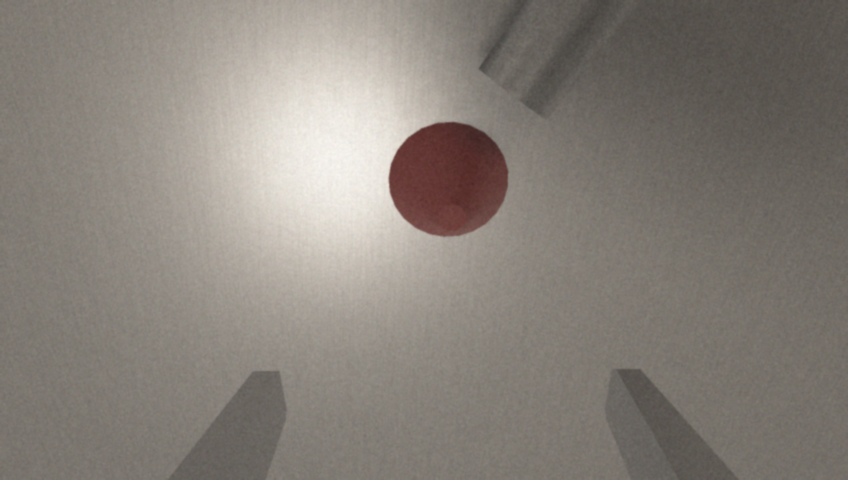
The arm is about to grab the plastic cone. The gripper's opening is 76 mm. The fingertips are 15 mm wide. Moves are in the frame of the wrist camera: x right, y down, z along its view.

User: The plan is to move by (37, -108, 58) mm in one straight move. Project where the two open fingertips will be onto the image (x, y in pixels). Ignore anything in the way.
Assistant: (435, 37) and (649, 33)

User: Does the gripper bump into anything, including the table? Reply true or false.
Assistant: false

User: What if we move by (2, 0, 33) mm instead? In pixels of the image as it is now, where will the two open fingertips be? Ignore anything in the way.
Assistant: (321, 356) and (573, 355)
